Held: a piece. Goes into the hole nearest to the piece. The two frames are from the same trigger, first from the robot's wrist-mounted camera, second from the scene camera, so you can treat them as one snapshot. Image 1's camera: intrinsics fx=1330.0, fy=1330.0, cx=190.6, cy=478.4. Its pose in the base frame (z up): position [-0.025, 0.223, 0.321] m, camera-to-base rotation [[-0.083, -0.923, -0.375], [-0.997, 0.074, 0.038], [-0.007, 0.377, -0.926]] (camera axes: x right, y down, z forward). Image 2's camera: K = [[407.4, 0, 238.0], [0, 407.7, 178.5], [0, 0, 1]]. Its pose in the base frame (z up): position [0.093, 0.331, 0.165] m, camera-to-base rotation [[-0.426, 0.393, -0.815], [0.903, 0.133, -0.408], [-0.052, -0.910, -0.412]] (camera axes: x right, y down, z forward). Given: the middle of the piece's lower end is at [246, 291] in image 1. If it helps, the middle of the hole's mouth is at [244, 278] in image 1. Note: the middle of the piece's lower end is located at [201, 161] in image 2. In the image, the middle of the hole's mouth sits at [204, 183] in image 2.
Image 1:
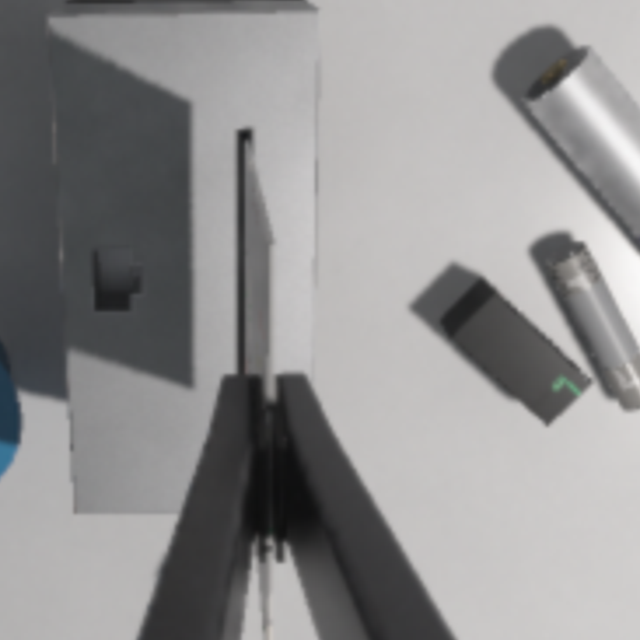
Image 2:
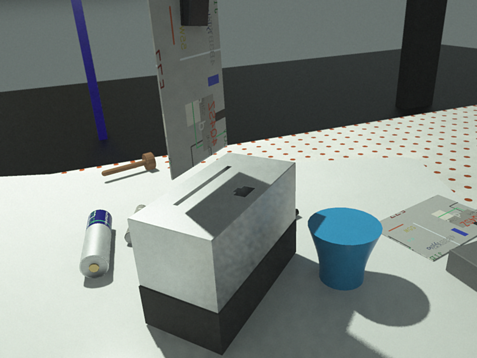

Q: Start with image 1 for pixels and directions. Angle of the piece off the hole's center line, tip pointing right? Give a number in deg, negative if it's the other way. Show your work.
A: Tip at [246, 291]
50 mm back along its center line: [257, 373]
If it were straight, that would be at [257, 375]
The difference has a component of 0.5 px right
At about 6.76 px/mm, that's 0.5 / 6.76 = 0.1 mm
Its tail end leans asin(0.1 / 50) = 0° that way
=> 0
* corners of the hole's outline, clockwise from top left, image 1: [235, 128], [252, 128], [252, 416], [236, 416]
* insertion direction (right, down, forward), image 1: [0.01, -0.38, 0.93]
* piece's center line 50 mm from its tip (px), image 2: [192, 69]
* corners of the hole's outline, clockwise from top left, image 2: [172, 204], [227, 165], [232, 166], [177, 205]
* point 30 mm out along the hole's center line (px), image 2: [200, 133]
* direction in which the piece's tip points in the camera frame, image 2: [0.05, 0.91, 0.41]
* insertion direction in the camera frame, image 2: [0.05, 0.91, 0.41]
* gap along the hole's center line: 14.1 mm
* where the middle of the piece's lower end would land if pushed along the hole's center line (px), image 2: [204, 184]
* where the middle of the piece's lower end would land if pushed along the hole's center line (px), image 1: [244, 273]
